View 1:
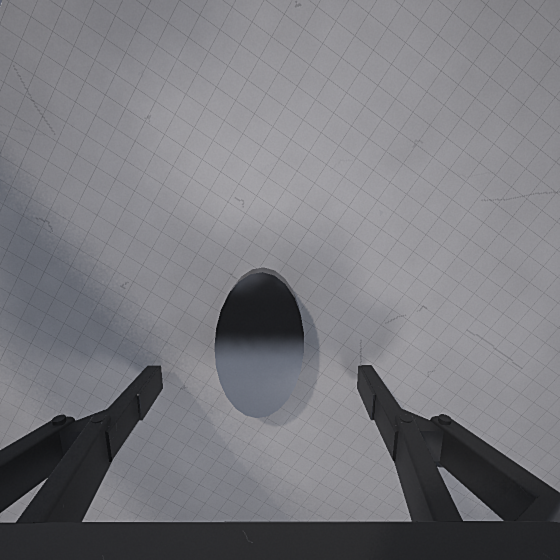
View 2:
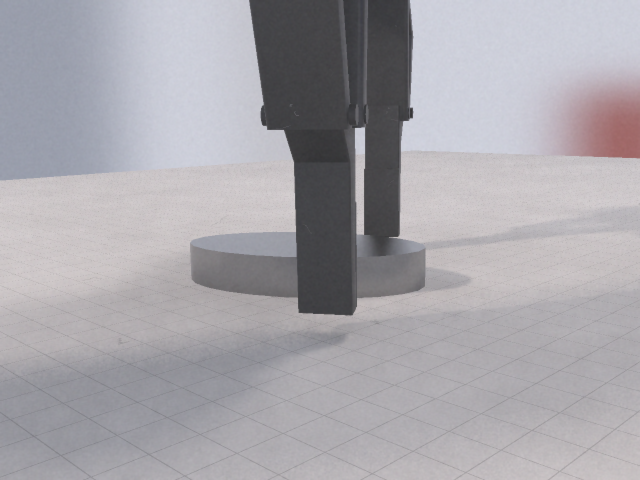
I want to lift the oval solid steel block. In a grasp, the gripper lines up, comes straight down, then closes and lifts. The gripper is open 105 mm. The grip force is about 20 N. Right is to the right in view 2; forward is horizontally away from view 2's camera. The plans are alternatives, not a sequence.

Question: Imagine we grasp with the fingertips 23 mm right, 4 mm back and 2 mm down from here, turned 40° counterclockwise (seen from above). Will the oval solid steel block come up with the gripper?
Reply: No.

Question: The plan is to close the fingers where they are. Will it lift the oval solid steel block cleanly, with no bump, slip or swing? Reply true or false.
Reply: true

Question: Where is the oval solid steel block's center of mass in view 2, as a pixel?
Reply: (304, 262)

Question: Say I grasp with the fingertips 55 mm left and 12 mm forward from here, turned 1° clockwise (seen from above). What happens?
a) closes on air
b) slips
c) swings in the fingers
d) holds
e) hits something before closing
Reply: b

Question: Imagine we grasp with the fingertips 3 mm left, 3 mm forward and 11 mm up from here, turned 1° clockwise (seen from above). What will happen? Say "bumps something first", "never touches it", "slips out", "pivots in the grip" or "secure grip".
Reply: never touches it

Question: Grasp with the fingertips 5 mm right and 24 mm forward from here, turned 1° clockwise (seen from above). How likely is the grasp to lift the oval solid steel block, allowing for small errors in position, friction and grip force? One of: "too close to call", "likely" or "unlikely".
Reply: too close to call
